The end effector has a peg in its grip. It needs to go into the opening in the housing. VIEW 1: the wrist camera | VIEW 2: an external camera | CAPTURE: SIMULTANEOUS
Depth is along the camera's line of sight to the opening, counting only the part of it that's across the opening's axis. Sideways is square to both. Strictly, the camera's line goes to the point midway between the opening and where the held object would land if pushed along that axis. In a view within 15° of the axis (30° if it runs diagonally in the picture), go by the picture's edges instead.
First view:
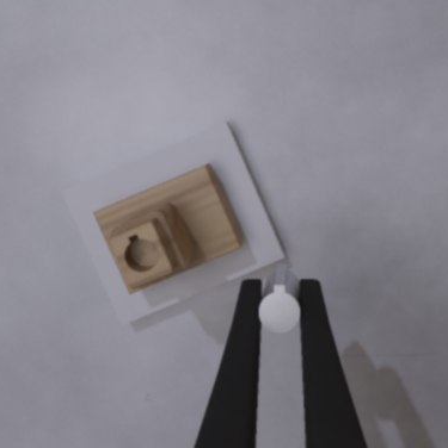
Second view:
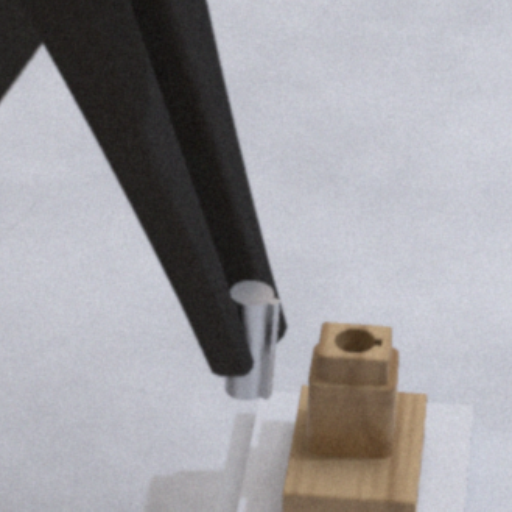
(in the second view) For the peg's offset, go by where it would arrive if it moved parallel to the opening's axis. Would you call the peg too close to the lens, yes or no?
Yes

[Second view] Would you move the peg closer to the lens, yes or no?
No

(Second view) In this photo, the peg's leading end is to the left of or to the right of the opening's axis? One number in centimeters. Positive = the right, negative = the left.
-2.6

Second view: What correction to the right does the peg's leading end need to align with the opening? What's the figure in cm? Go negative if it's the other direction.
+2.6

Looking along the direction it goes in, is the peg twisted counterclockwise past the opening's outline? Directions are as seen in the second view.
No.

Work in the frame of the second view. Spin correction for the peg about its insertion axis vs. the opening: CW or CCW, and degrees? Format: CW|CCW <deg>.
CCW 22.9

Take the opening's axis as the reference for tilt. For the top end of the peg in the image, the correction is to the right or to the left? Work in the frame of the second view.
left

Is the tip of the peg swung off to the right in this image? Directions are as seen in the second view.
No.

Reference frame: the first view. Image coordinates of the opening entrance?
[141, 255]

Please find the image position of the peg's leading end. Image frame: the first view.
[282, 286]

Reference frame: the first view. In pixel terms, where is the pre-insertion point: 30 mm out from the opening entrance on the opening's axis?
[112, 282]

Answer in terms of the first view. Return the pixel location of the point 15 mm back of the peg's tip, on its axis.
[280, 299]

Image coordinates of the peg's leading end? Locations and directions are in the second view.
[245, 387]

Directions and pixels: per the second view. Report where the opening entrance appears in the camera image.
[355, 340]

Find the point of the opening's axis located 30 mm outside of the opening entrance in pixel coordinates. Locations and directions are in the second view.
[358, 240]

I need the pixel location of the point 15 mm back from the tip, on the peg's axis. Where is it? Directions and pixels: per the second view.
[249, 335]

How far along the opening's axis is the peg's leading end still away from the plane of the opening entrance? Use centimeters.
1.2 cm

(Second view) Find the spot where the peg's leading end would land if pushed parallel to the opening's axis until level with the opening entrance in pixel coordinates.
[244, 427]

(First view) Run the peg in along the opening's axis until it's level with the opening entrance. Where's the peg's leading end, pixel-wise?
[282, 275]
